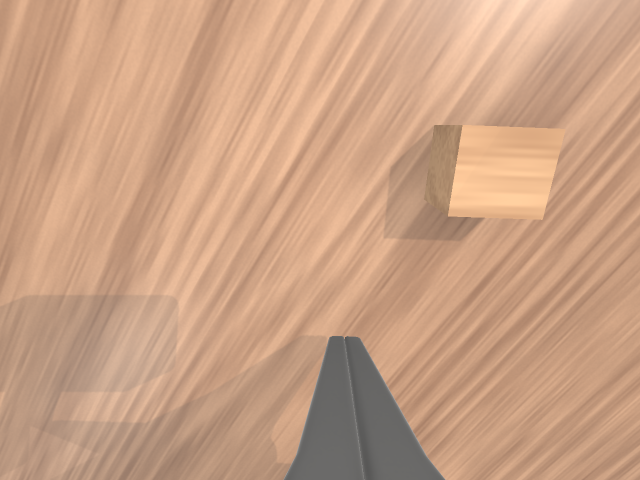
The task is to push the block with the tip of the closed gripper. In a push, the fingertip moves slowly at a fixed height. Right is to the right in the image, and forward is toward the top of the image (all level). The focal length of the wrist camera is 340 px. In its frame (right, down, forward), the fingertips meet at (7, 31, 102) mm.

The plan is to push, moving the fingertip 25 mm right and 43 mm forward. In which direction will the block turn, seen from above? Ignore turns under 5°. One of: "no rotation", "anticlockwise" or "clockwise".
clockwise

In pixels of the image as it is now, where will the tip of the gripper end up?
(445, 199)

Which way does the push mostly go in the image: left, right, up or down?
up

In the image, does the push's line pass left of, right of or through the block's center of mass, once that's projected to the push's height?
Left of it

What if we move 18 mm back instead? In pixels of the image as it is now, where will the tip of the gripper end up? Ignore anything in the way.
(342, 391)

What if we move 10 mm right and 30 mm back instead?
(372, 420)
